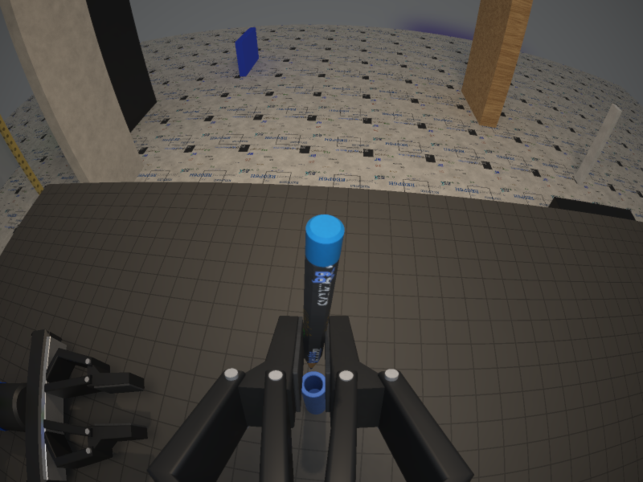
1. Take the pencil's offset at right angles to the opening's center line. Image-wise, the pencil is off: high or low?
High
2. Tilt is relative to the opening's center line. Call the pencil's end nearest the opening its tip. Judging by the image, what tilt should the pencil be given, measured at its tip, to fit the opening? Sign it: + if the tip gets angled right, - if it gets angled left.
3.7°
